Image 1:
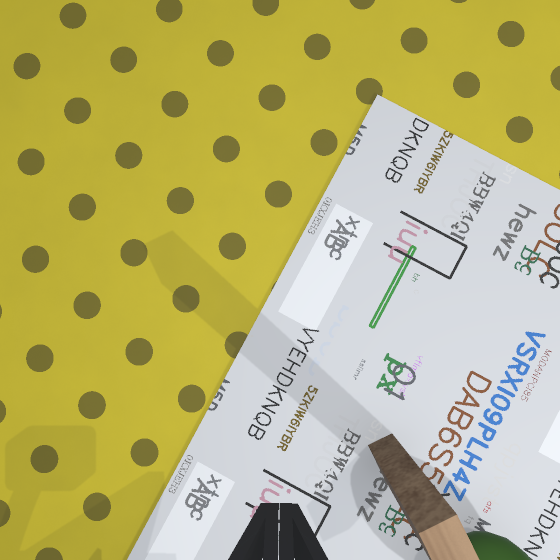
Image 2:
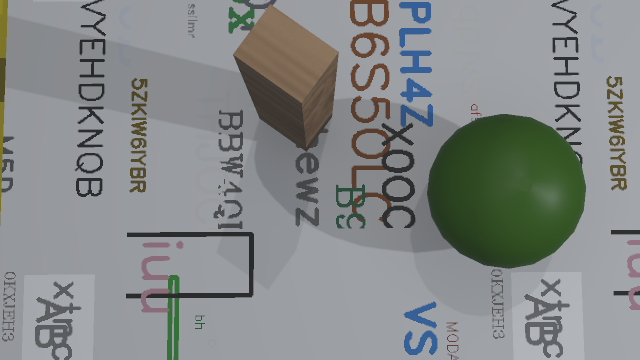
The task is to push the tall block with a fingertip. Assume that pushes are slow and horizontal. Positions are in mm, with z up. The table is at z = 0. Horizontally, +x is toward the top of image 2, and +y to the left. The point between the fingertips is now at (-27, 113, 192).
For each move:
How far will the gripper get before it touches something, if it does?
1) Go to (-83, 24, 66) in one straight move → All the way
